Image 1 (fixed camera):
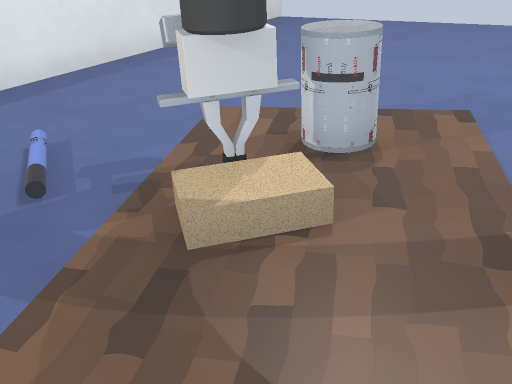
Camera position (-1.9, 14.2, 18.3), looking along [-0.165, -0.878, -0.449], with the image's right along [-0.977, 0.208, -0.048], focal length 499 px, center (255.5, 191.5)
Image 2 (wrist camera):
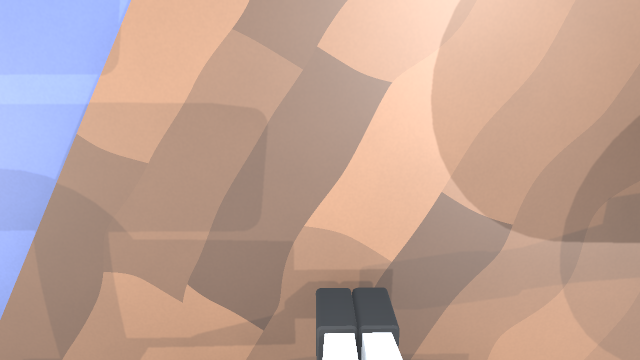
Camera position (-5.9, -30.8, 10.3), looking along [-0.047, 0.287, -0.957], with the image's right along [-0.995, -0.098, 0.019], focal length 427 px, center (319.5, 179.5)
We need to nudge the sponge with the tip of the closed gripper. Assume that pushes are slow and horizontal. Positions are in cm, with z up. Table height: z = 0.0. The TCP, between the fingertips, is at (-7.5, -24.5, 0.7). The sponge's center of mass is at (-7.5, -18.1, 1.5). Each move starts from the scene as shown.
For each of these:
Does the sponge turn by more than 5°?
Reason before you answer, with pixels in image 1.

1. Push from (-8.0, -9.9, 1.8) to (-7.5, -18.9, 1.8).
Center of mass: (249, 196)
Path: (284, 251) to (247, 187)
Looking along the push, its line passes 0.1 cm right of the center of mass.
That leaves almost no lever to turn it.
Answer: No.

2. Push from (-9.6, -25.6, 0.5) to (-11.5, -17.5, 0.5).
Center of mass: (249, 196)
Path: (256, 165) to (303, 204)
Looking along the push, its line passes 3.7 cm left of the center of mass.
Pushing on the left turns it clockwise.
Answer: Yes.
